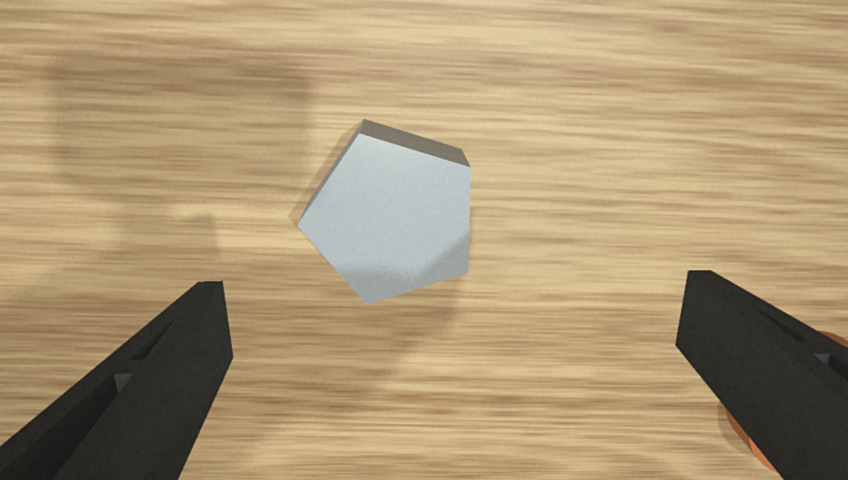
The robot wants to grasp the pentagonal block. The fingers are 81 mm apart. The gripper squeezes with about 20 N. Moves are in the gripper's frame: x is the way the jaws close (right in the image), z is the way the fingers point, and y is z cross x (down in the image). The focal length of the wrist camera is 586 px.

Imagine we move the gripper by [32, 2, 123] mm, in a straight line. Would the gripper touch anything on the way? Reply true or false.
true
